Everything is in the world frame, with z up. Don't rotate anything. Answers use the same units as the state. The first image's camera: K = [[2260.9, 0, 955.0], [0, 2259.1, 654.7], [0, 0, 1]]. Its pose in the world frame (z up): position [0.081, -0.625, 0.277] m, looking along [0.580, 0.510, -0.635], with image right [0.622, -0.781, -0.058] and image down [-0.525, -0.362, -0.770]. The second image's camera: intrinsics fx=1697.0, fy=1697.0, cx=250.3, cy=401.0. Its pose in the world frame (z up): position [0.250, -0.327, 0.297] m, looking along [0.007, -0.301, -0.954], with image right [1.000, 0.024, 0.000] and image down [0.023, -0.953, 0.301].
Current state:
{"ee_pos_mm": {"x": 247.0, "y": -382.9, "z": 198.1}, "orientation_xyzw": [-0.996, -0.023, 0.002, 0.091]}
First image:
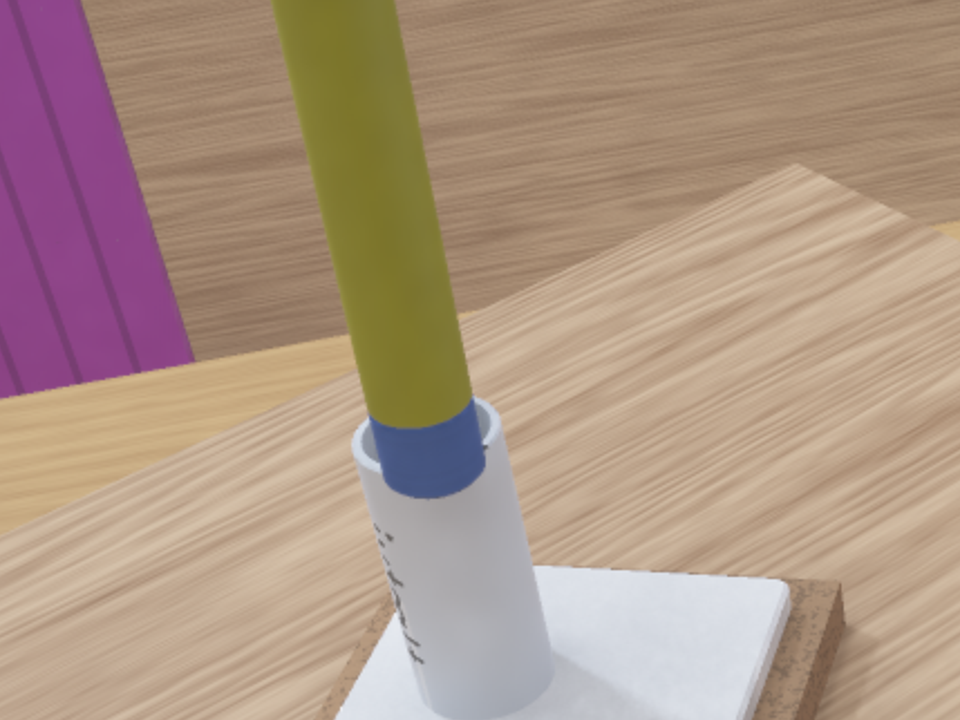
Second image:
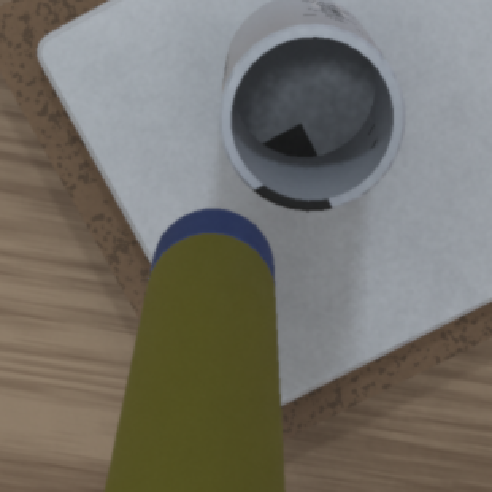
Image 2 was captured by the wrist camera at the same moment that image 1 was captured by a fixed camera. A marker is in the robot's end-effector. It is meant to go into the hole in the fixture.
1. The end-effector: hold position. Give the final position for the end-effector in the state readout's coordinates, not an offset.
{"x": 247.0, "y": -382.9, "z": 198.1}

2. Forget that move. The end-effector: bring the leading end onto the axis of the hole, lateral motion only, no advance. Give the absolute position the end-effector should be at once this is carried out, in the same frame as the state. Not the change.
{"x": 259.3, "y": -364.7, "z": 198.1}
